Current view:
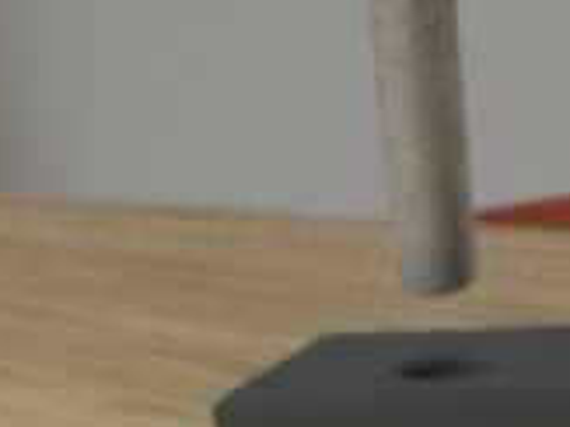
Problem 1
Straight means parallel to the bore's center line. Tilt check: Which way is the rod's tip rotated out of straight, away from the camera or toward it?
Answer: The tip is rotated 16° away from the camera.
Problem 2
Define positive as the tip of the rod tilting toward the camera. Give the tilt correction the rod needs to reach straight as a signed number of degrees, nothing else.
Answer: 16
